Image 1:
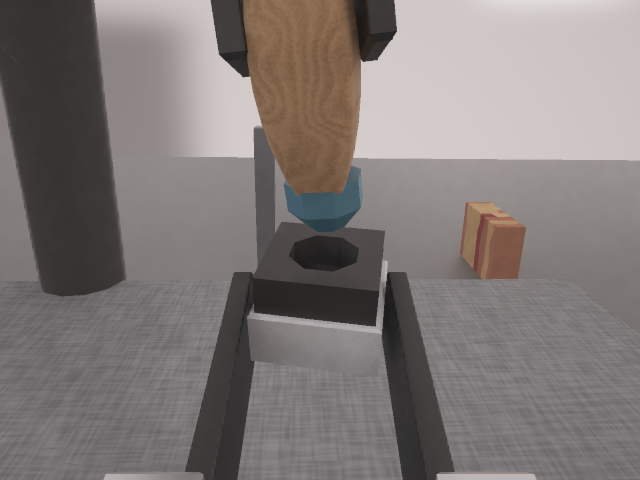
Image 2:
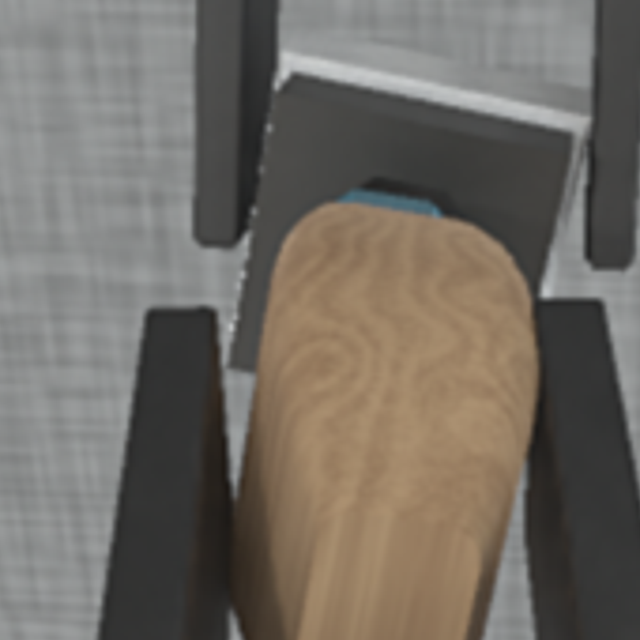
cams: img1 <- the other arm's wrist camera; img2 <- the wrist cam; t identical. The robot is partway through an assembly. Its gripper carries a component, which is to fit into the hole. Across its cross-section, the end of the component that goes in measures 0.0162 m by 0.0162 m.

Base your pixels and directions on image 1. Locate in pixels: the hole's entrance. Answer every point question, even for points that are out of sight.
(324, 252)
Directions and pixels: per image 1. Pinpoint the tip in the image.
(328, 224)
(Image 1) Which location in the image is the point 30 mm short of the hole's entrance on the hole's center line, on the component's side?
(326, 132)
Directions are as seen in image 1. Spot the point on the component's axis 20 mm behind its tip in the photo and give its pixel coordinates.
(318, 139)
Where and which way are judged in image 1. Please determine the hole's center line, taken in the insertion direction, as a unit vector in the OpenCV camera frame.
[-0.01, 0.87, 0.49]
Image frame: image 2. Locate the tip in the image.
(375, 263)
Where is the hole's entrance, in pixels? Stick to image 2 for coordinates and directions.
(394, 265)
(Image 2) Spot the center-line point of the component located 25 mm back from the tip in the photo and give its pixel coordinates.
(378, 370)
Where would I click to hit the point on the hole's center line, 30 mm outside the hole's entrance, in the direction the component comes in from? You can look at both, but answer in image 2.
(353, 379)
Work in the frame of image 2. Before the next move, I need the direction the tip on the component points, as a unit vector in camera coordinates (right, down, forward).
[-0.03, -0.31, 0.95]
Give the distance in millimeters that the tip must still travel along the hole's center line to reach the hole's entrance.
9 mm
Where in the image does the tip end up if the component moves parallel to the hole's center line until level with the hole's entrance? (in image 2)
(387, 234)
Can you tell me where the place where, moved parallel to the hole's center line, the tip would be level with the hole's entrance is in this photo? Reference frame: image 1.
(327, 258)
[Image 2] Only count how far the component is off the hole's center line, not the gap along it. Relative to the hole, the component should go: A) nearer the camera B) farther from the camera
B
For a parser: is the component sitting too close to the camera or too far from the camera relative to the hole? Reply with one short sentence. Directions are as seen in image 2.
It is too close to the camera.
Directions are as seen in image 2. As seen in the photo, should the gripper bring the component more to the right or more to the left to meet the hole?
It should bring it more to the right.
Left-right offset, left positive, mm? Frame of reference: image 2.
2 mm
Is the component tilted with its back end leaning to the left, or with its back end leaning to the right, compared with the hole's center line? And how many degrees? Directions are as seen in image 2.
right, 7°
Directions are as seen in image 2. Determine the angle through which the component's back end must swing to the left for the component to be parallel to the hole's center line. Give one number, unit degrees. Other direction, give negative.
7
